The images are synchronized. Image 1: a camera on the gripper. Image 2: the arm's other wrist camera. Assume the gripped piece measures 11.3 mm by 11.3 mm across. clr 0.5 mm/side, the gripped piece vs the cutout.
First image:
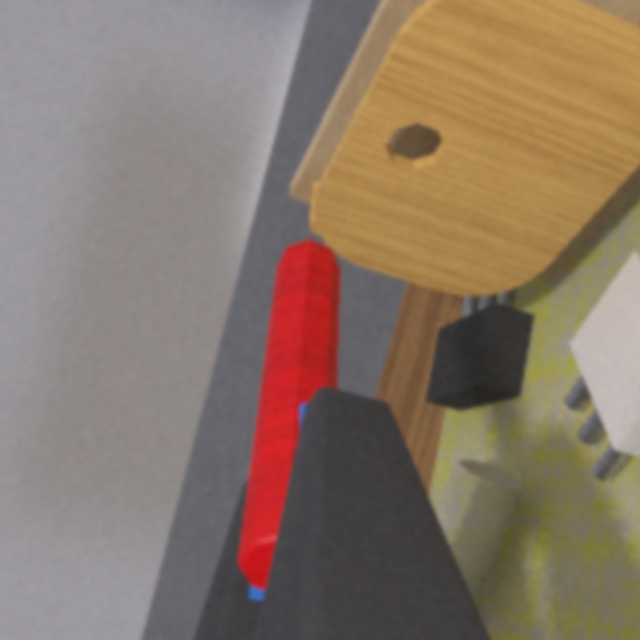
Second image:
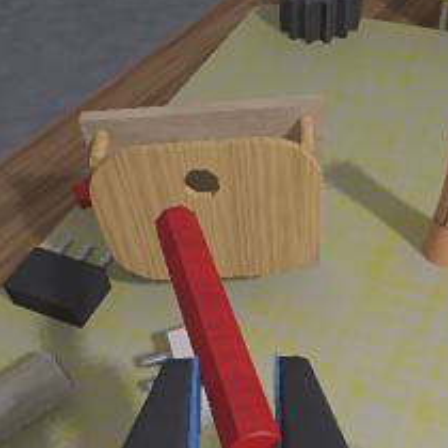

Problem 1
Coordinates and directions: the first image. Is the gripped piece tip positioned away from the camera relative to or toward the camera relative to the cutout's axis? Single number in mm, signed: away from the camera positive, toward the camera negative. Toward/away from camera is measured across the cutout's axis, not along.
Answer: -7

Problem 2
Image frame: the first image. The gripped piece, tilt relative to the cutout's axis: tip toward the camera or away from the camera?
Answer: Away

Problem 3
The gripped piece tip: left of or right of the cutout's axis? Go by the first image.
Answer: Left
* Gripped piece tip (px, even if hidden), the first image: x=309, y=266
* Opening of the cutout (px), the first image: x=415, y=147
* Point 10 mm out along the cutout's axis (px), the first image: x=415, y=178
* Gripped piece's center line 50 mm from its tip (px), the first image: x=295, y=433
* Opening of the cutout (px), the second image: x=201, y=184
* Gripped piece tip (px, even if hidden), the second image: x=175, y=223
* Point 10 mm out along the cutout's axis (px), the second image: x=199, y=204
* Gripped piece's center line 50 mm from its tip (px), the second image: x=220, y=352
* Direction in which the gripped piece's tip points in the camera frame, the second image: [-0.26, -0.72, 0.64]
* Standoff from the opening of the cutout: 42 mm
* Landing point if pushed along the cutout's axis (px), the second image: x=185, y=128
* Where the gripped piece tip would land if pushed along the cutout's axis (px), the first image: x=319, y=121

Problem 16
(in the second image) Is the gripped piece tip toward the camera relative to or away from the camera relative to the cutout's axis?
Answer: Toward

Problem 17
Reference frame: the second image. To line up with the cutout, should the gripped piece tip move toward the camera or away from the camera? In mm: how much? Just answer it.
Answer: Away, 21 mm

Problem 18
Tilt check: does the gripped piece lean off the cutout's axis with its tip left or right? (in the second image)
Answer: Left
